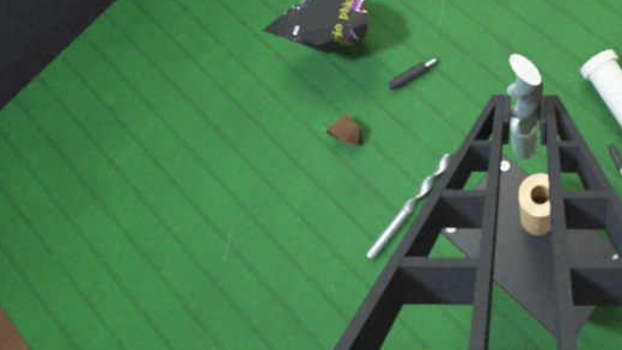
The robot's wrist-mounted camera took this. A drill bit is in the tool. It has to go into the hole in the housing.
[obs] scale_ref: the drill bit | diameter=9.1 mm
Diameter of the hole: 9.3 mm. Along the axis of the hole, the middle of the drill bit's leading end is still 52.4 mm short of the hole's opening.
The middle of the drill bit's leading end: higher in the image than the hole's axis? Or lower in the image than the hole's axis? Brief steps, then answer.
Leading end at (524, 148), hole at (540, 194)
Gap along the axis ≈ 52.4 mm
Pushed straight in, it lands at (525, 180)
Its miss has a component of 14.3 px toward the top of the picture
Scale that way ≈ 2.1 px/mm
Offset = 14.3 / 2.1 = 6.8 mm
So: higher
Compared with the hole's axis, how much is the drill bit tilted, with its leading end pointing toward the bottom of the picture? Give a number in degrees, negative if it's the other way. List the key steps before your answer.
Leading end at (524, 148)
50 mm back along its center line: (524, 120)
If it were straight, that would be at (523, 102)
The difference has a component of 18.0 px toward the bottom of the picture
At about 3.0 px/mm, that's 18.0 / 3.0 = 6.0 mm
Its tail end leans asin(6.0 / 50) = 7° that way, so its leading end points toward the top of the picture
So: -7
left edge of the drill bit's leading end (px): (515, 148)
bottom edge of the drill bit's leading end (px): (524, 157)
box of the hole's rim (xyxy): [530, 185, 550, 204]
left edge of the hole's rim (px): (530, 194)
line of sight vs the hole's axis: 12°
